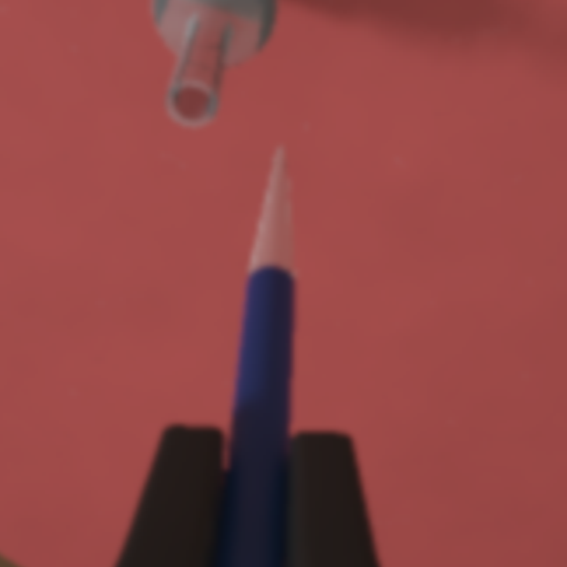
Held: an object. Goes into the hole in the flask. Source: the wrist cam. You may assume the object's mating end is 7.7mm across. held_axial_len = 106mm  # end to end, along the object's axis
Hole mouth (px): (192, 103)
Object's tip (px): (281, 148)
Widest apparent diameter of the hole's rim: 39 px
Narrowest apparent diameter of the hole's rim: 34 px
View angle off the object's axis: 30 degrees
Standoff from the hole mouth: 19.8 mm
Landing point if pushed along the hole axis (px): (284, 105)
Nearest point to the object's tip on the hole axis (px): (181, 147)
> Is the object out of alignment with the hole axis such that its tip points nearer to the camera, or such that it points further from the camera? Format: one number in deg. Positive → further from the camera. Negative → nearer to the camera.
-1
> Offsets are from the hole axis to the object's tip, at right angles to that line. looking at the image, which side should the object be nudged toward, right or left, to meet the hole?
left
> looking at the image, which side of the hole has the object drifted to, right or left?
right
